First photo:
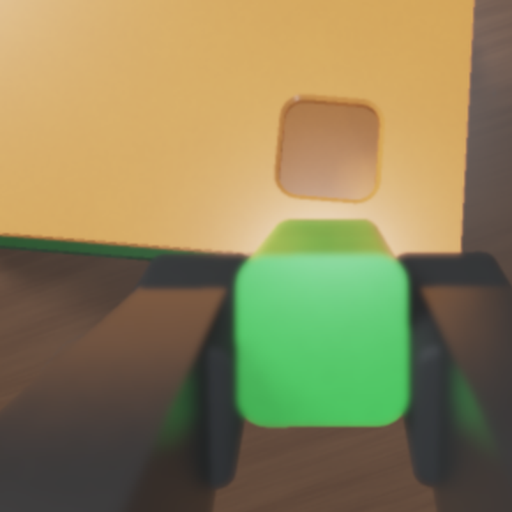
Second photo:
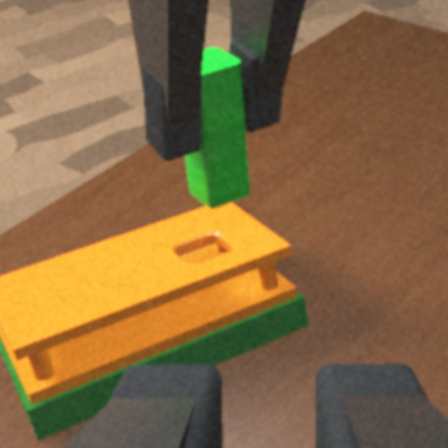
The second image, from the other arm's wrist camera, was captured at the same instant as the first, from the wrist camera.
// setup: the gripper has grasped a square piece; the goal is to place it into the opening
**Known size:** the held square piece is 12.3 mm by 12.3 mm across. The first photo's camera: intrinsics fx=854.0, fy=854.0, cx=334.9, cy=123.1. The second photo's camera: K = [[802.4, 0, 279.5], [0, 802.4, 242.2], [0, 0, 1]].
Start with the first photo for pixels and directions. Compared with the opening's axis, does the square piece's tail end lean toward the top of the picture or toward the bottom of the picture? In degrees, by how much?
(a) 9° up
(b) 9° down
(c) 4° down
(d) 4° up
b

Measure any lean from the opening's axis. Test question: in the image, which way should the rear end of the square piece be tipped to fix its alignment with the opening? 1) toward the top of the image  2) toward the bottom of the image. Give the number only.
1

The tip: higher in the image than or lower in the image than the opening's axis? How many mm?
Lower, 18.0 mm

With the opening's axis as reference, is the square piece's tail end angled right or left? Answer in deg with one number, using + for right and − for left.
-1

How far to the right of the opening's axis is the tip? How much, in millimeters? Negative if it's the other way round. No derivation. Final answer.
-0.5

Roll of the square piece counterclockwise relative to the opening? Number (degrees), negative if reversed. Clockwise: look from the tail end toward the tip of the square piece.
5

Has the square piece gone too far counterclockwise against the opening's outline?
Yes
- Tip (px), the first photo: [326, 273]
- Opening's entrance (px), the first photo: [329, 148]
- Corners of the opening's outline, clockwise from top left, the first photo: [285, 96], [381, 104], [374, 200], [276, 192]
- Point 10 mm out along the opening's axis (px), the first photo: [330, 136]
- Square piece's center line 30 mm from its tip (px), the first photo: [322, 327]
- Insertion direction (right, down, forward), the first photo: [-0.01, 0.18, 0.98]
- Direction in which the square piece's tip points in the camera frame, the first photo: [0.00, 0.03, 1.00]
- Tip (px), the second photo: [219, 191]
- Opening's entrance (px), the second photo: [202, 247]
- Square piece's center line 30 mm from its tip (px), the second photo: [207, 80]
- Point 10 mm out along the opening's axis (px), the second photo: [196, 215]
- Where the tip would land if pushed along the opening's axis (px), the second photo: [233, 271]
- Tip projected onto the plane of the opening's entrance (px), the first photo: [325, 275]

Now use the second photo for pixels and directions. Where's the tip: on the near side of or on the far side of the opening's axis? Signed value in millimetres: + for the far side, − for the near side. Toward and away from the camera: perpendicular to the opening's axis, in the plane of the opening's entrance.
-16.5

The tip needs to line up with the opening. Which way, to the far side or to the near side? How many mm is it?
Far side, 16.5 mm
